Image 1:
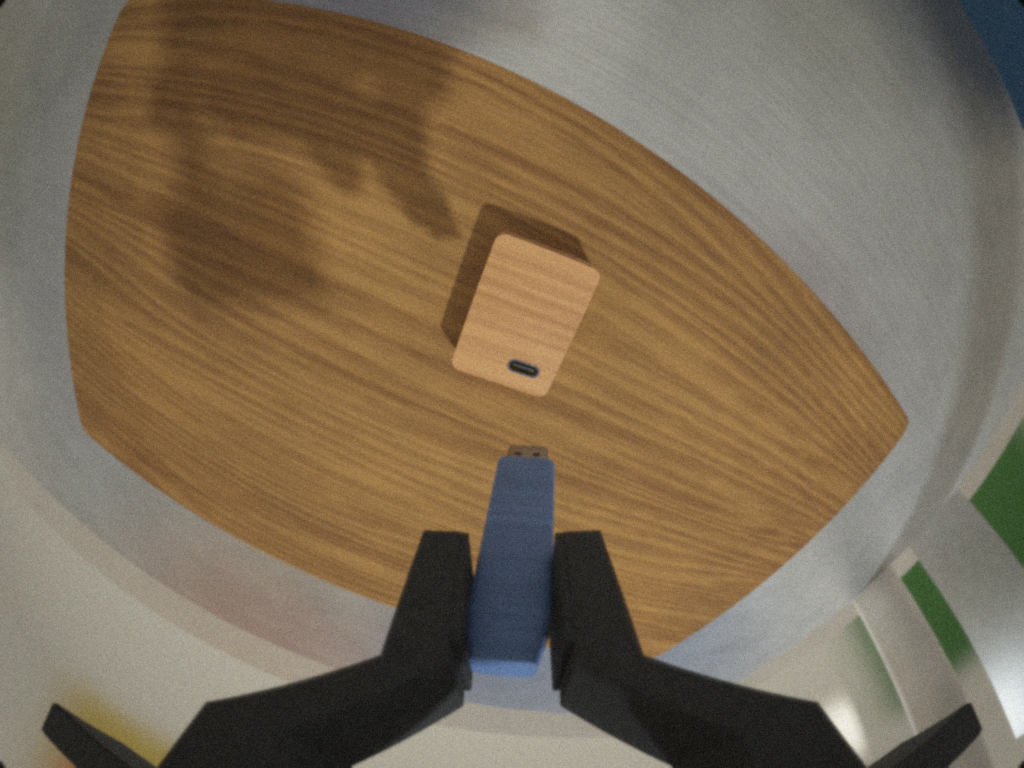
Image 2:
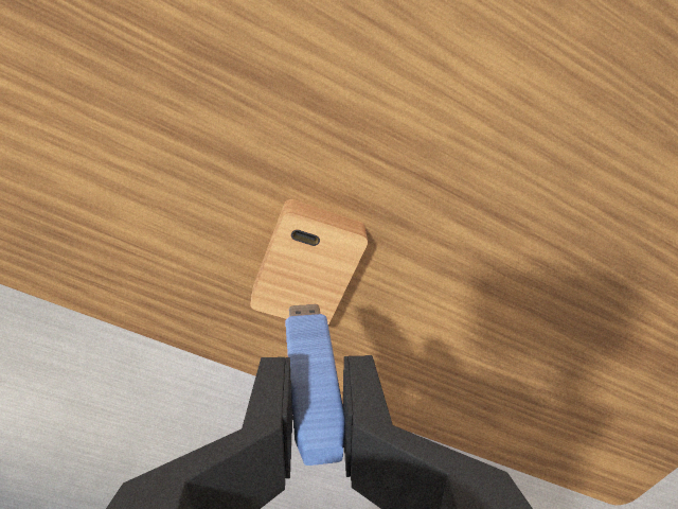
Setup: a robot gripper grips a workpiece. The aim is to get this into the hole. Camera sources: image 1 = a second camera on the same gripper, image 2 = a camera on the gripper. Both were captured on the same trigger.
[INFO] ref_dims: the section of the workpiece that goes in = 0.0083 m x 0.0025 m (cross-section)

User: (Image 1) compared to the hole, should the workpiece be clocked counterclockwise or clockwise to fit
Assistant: clockwise

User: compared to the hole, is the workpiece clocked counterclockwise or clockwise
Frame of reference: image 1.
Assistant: counterclockwise

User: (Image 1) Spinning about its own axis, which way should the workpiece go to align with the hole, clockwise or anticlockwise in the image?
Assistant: It should go clockwise.

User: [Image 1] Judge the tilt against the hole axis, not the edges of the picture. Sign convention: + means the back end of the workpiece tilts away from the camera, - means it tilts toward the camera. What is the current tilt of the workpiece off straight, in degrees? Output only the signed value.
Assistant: -2

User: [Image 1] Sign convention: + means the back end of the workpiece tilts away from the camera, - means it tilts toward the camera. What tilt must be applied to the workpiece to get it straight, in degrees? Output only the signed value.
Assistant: +2

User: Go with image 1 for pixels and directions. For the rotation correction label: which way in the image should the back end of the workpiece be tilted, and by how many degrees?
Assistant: Right, 5°

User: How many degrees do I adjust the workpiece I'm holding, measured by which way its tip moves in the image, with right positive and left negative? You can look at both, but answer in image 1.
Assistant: -5°

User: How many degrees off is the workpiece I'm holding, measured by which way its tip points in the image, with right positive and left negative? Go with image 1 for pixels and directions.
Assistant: 5°
